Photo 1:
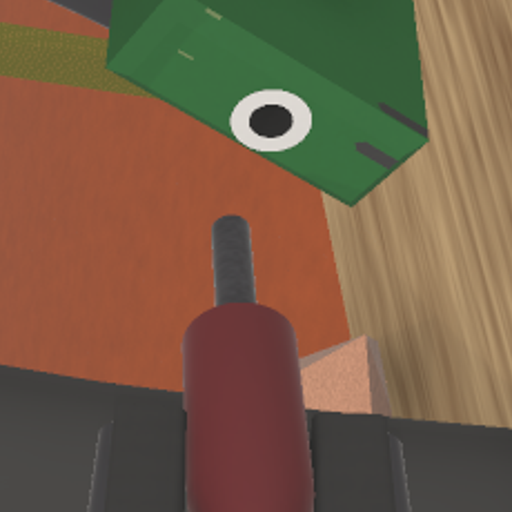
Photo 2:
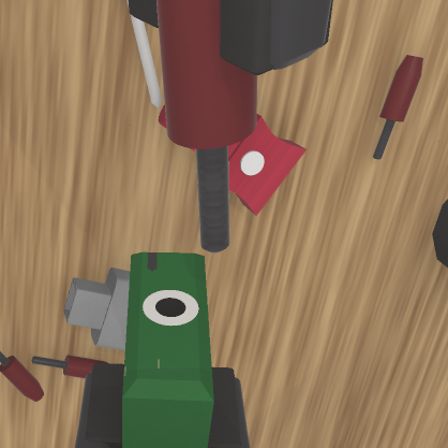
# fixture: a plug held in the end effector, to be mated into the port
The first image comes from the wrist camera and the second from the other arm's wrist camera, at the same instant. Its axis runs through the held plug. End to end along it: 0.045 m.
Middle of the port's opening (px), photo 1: (271, 121)
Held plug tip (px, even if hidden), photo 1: (230, 226)
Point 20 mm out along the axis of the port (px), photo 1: (271, 255)
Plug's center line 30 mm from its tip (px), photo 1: (246, 437)
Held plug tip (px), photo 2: (215, 246)
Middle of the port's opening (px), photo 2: (170, 307)
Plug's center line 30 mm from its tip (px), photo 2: (207, 25)
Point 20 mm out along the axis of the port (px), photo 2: (178, 192)
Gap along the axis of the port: 12.0 mm
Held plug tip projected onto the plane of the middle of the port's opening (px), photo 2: (207, 312)
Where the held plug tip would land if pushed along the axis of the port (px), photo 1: (231, 148)
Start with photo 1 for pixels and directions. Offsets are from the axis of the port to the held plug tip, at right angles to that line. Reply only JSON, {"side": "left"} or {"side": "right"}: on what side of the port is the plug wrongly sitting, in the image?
{"side": "left"}
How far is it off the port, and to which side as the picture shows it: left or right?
4.1 mm to the left
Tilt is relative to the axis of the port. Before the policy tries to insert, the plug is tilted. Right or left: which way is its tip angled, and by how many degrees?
Left, 4 degrees
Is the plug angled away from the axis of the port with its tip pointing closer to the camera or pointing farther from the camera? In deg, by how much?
Farther, 6°
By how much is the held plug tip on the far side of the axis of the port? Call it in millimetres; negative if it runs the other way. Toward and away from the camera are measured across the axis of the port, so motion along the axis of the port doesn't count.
+3.9
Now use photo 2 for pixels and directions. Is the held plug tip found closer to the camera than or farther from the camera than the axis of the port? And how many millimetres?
Closer, 0.5 mm
